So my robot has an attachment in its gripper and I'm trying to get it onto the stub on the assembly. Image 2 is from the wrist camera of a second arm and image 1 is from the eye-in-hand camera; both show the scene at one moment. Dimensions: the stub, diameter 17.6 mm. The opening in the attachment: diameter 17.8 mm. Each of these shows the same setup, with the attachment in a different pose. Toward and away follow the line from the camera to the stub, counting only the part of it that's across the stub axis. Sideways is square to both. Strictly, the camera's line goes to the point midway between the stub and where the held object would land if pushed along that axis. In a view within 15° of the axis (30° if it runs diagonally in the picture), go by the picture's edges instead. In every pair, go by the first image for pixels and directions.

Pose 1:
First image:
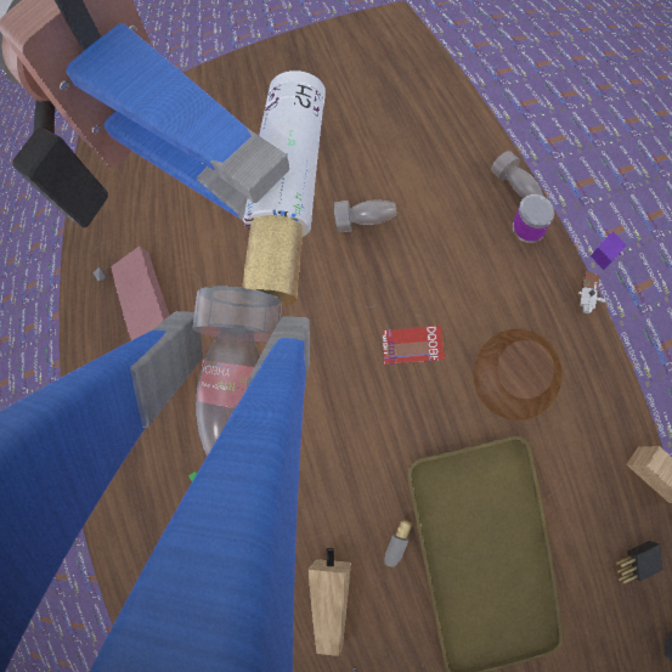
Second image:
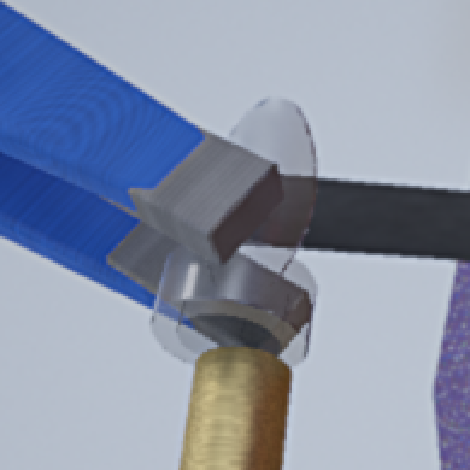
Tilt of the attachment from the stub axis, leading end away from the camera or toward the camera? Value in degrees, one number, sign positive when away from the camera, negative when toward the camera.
-2.1

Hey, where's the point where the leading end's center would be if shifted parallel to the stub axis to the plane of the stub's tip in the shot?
[239, 295]

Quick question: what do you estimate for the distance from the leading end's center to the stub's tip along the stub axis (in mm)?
0.6 mm

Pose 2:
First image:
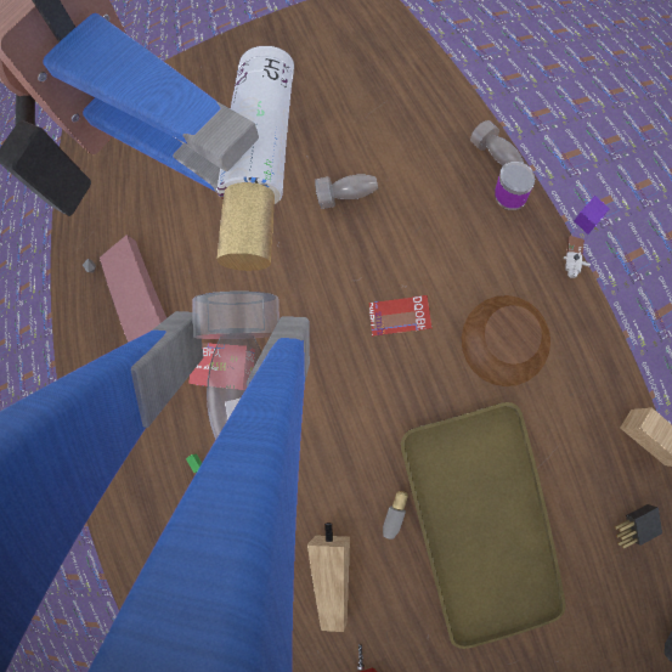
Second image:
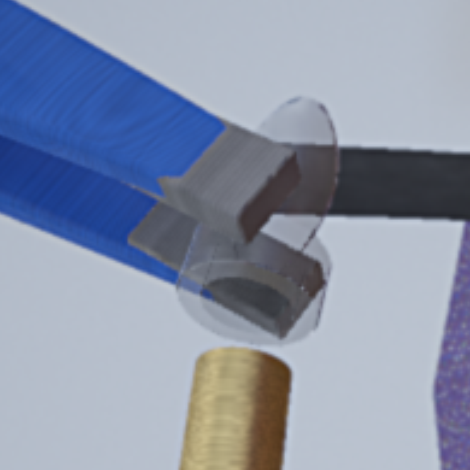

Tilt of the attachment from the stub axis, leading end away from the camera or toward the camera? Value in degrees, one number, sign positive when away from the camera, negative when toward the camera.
-4.1

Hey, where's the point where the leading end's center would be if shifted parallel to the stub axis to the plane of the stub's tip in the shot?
[237, 261]

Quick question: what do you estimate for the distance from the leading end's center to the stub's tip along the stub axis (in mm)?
12.0 mm

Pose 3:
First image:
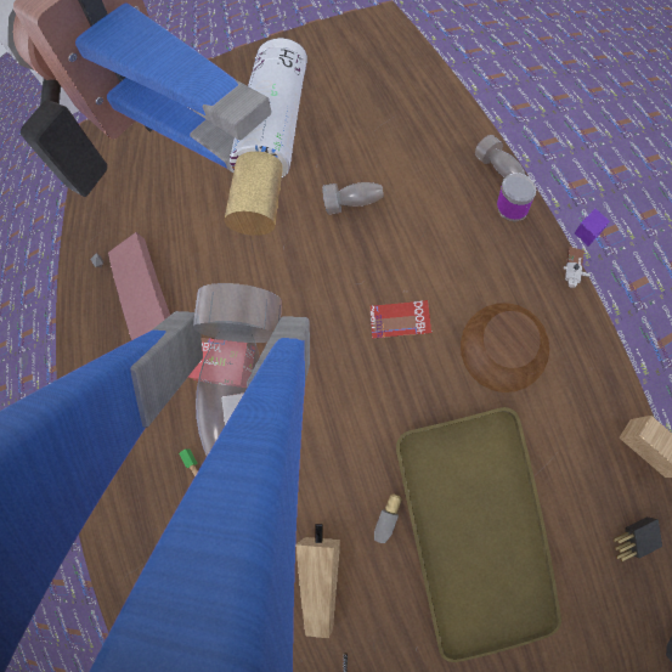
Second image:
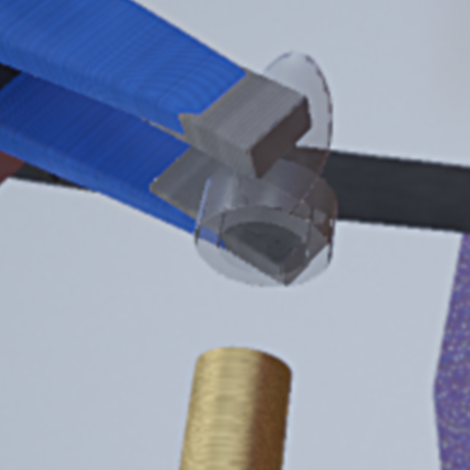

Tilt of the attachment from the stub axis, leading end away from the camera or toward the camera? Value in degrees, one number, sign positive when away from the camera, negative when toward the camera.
0.0

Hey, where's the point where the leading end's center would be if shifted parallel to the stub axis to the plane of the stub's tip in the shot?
[249, 223]

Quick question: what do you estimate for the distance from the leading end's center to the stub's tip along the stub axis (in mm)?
26.0 mm

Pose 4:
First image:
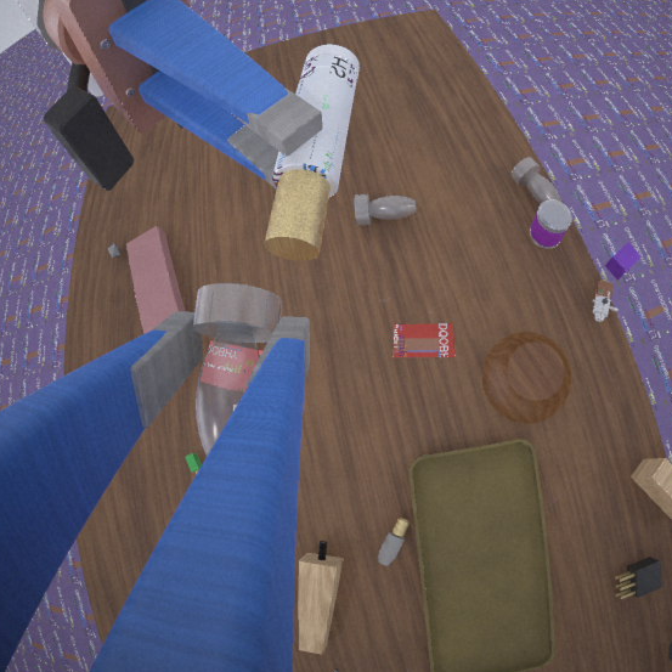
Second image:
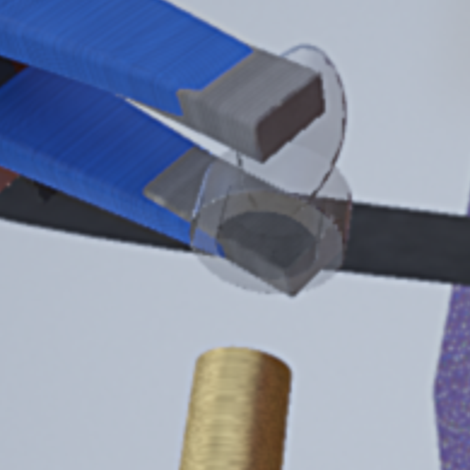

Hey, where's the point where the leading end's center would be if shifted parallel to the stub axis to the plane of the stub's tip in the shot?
[249, 251]

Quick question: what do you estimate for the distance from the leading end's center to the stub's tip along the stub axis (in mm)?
16.0 mm

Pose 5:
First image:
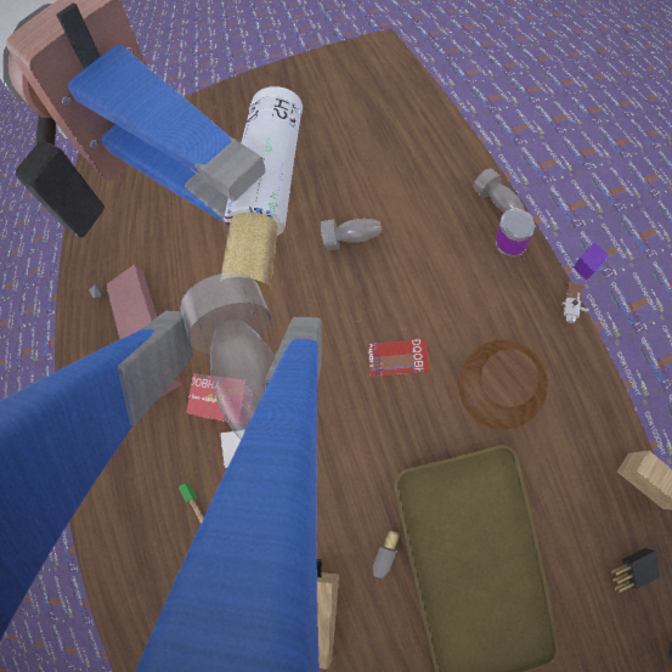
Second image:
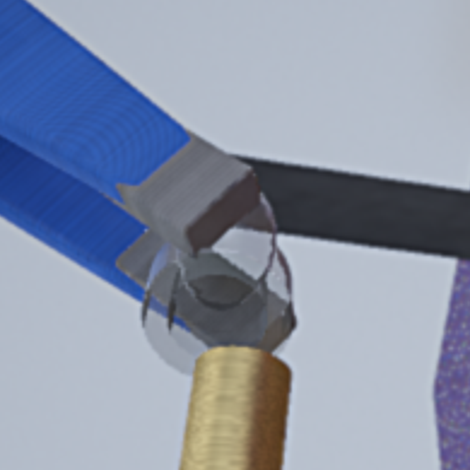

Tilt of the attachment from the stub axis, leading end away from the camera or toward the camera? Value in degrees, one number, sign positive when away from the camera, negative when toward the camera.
19.9

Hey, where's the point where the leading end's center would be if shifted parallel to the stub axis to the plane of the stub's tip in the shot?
[223, 282]

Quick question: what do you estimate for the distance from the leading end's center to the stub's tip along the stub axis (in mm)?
6.6 mm

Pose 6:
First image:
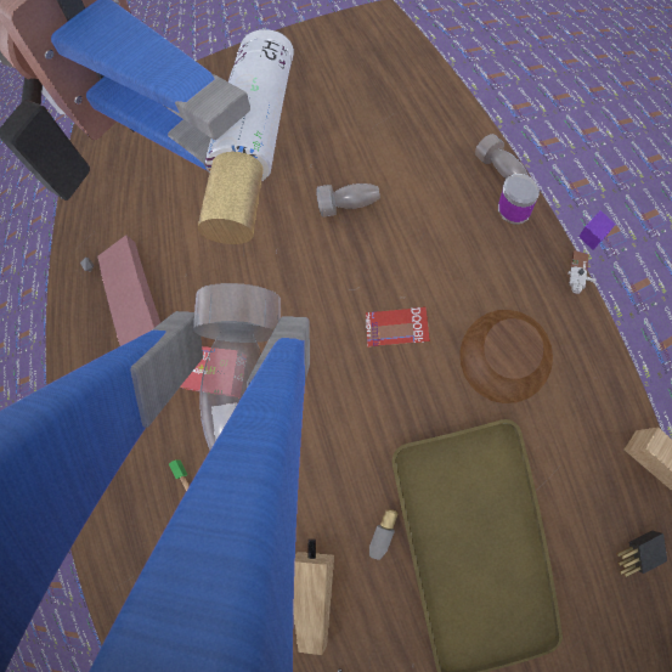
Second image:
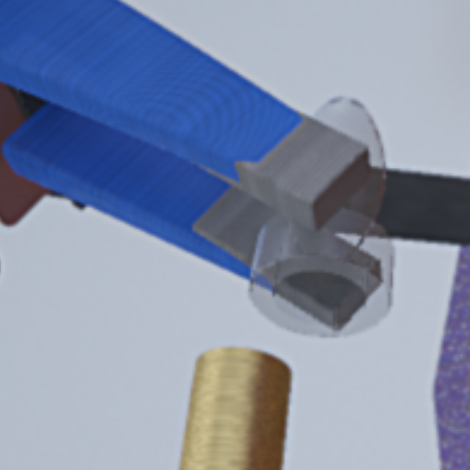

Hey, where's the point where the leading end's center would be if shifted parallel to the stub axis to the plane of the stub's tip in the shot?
[244, 248]

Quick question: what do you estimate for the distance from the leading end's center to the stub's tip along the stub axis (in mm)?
17.0 mm
